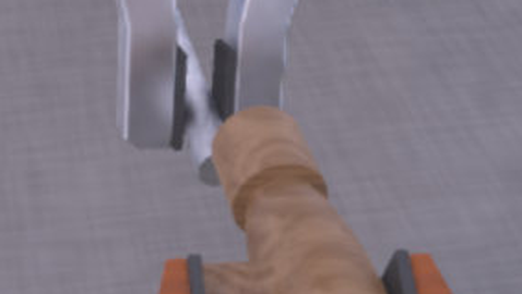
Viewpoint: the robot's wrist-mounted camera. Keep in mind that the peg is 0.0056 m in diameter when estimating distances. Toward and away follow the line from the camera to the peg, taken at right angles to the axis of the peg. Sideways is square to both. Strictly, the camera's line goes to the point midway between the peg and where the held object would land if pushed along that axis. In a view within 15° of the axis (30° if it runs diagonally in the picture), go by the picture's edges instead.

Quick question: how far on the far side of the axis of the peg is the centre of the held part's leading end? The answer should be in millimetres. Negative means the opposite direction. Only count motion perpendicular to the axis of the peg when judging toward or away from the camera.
-8
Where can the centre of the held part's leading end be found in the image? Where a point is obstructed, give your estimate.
(254, 142)
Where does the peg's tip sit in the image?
(218, 170)
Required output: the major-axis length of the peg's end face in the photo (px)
42 px
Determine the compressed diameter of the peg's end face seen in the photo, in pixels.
32 px
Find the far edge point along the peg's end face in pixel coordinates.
(224, 184)
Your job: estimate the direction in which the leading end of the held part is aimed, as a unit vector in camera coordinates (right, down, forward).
[-0.08, -0.62, 0.78]
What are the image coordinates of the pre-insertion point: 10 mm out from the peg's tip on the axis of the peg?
(234, 215)
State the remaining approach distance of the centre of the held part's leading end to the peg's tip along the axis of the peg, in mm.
7 mm
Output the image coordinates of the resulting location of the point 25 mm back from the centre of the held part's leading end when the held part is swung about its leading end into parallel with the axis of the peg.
(310, 274)
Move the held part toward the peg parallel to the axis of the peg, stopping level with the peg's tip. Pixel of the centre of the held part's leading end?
(241, 111)
